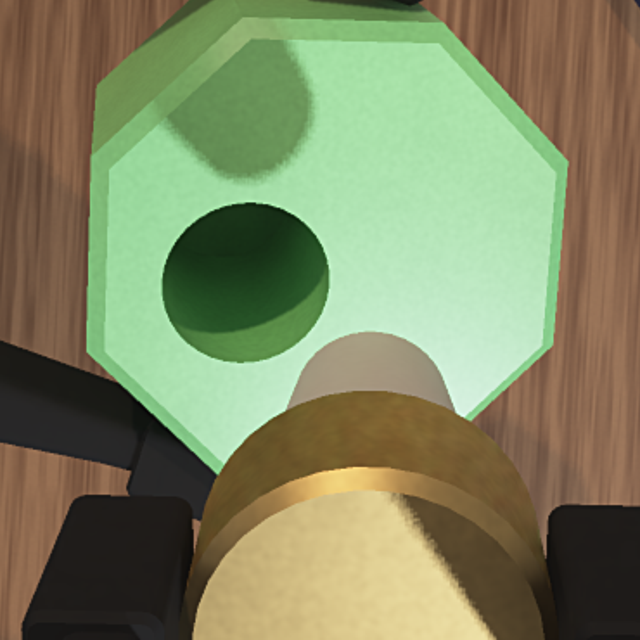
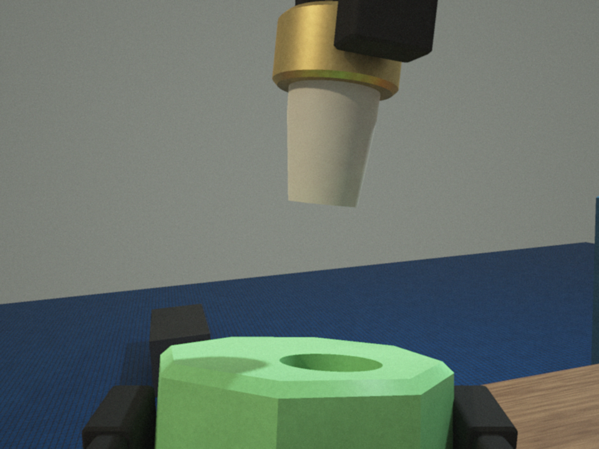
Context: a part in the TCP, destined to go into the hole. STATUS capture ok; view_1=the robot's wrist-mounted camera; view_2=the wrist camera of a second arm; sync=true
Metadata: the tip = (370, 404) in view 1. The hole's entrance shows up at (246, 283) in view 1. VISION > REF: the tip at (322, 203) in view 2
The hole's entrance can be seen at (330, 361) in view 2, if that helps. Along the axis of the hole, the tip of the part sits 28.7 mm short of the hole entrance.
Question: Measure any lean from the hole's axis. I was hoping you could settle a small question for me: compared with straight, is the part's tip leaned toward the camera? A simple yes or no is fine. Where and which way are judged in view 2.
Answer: No
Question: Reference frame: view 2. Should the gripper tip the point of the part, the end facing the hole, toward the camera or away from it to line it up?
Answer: Toward the camera
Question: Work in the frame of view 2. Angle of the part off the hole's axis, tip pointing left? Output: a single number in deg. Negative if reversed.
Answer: 4
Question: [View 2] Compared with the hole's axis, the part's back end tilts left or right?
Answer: right
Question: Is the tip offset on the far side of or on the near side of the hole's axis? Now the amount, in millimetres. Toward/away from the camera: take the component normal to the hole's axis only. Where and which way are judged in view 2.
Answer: far side, 8 mm
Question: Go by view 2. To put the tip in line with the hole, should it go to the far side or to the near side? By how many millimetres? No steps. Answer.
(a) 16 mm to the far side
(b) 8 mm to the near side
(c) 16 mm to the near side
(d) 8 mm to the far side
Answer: b
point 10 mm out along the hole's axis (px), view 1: (255, 319)
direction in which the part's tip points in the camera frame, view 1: [0.01, -0.18, 0.98]
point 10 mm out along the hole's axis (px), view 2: (332, 303)
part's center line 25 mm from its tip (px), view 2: (336, 73)
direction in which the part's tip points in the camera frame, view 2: [-0.10, 0.99, 0.07]
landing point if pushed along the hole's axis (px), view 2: (317, 354)
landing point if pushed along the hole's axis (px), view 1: (324, 285)
